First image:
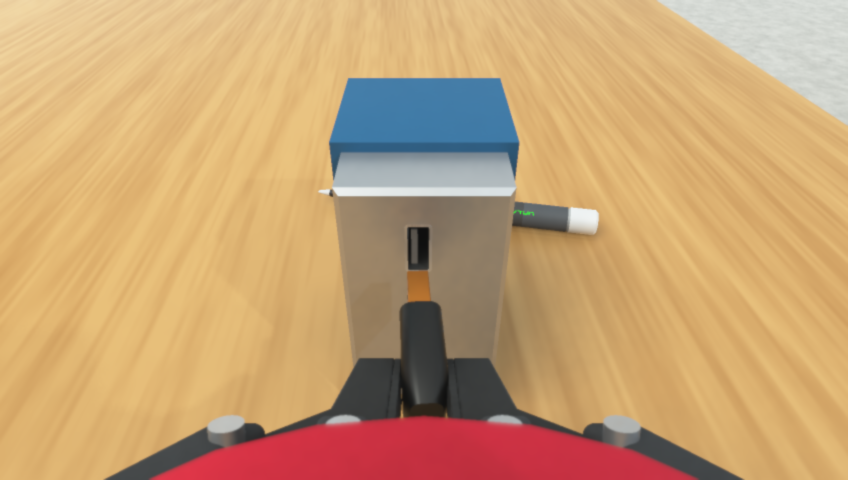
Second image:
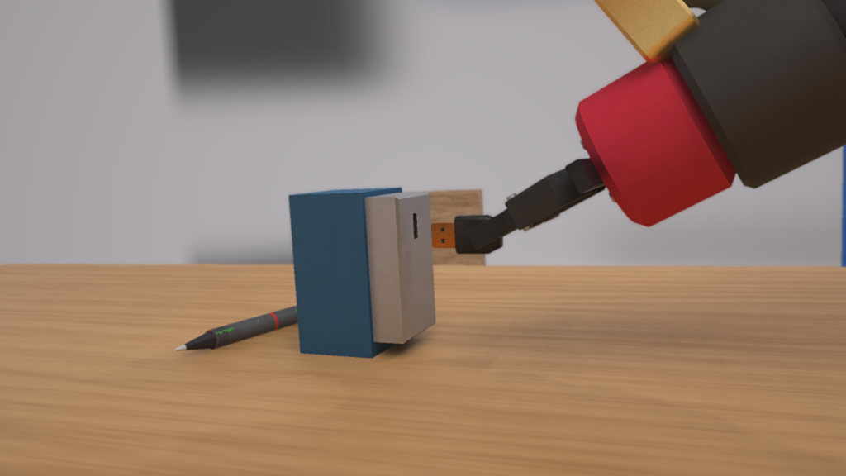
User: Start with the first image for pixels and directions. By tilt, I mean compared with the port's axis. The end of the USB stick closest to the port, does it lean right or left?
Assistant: It leans left.
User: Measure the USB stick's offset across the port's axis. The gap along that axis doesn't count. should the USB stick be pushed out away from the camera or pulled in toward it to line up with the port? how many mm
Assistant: pulled in toward the camera, 4 mm
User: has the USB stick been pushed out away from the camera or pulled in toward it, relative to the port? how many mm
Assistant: pushed out away from the camera, 4 mm
